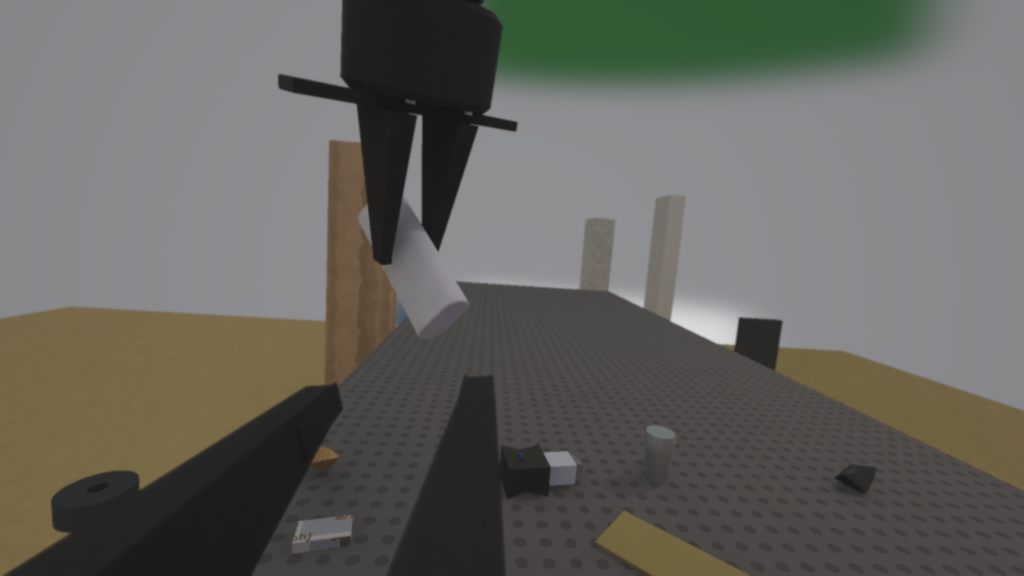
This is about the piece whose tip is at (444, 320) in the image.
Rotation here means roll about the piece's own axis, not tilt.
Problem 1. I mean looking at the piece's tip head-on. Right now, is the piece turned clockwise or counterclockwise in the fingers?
Clockwise

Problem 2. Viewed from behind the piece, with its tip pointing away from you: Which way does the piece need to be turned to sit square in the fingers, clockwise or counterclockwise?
Clockwise

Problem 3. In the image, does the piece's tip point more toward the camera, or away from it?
Toward

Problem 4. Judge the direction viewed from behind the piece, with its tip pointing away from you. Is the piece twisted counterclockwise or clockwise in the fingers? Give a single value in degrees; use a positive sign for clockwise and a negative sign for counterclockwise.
-19
